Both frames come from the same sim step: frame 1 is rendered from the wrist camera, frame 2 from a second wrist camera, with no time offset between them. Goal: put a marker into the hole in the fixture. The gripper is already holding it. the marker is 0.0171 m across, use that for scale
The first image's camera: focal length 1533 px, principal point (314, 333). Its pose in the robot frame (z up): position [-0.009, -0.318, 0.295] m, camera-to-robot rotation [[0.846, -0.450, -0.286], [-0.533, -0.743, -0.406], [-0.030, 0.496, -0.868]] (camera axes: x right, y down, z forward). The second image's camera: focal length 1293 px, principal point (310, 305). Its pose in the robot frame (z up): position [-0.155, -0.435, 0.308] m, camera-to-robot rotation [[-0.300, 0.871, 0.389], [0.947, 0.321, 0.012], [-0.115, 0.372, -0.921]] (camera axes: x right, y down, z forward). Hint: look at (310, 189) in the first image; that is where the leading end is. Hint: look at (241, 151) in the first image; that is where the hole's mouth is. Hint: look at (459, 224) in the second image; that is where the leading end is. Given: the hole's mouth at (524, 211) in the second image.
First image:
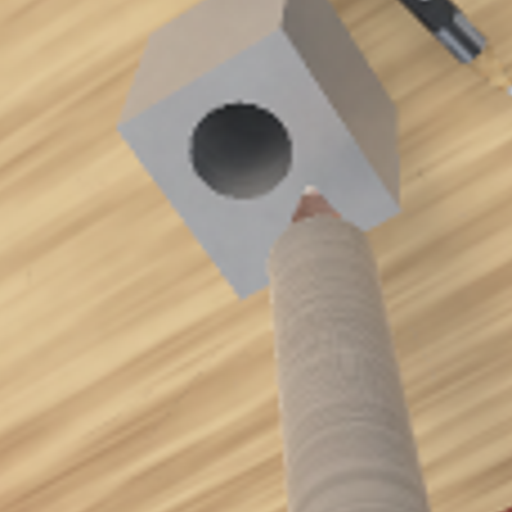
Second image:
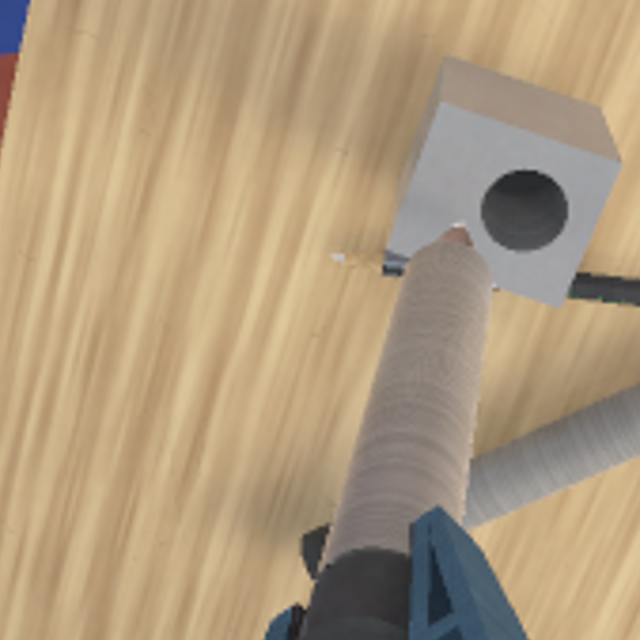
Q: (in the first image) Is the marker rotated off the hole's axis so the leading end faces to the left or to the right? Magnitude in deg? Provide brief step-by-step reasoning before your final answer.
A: Leading end at (310, 189)
50 mm back along its center line: (331, 330)
If it were straight, that would be at (299, 332)
The difference has a component of 31.7 px to the right
At about 6.86 px/mm, that's 31.7 / 6.86 = 4.6 mm
Its back end leans asin(4.6 / 50) = 5° that way, so its leading end points to the left
Answer: 5° left
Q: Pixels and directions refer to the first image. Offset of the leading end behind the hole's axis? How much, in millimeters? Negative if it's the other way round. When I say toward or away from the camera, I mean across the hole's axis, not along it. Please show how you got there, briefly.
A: The first image: leading end at (310, 189), hole at (241, 151)
The second image: leading end at (459, 224), hole at (524, 211)
Let g be the gap along the axis, d the offset away from the first image's camera, and s the offset to the right in the first image
s ≈ 12.7 mm
In the first image it looks 4.1 mm out along the axis: 0.4 g + 0.92 d - 0.05 s = 4.1
In the second image it looks 1.0 mm out along the axis: 0.31 g - 0.88 d + 0.37 s = 1.0
Solving: g = 1.2 mm, d = 4.6 mm
Answer: 4.6
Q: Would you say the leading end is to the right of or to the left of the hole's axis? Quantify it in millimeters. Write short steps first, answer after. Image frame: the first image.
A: Leading end at (310, 189), hole at (241, 151)
Gap along the axis ≈ 1.4 mm
Pushed straight in, it lands at (310, 185)
Its miss has a component of 73.0 px to the right
Scale that way ≈ 5.75 px/mm
Offset = 73.0 / 5.75 = 12.7 mm
Answer: 12.7 mm right
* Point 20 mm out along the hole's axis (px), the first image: (232, 201)
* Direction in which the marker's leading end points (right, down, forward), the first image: [-0.06, -0.49, 0.87]
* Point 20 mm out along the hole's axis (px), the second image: (528, 242)
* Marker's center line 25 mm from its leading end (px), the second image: (449, 273)
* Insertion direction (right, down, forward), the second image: [0.11, -0.37, 0.92]
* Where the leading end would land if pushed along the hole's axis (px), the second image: (459, 222)
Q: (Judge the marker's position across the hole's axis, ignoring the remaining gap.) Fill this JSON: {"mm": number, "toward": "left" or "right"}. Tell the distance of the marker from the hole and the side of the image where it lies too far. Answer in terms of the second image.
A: {"mm": 13.4, "toward": "left"}
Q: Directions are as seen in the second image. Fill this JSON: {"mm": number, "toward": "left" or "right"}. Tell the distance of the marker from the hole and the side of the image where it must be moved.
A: {"mm": 13.4, "toward": "right"}
